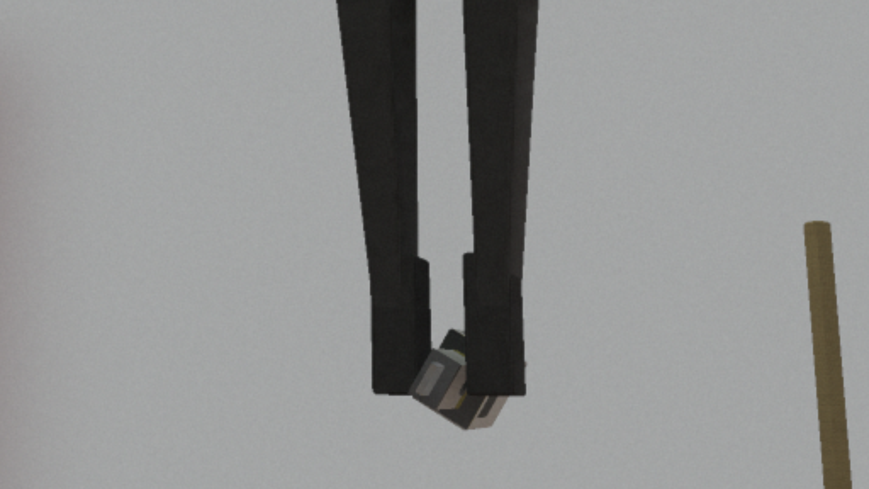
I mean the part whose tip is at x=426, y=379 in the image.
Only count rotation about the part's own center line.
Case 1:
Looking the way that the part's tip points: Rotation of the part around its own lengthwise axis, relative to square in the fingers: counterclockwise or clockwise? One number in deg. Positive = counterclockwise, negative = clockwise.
32
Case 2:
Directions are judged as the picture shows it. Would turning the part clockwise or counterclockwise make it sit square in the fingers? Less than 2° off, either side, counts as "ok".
counterclockwise
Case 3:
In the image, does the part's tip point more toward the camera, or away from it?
toward
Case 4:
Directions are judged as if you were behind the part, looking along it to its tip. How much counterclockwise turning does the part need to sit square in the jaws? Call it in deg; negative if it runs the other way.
-32
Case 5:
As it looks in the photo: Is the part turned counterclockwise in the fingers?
no
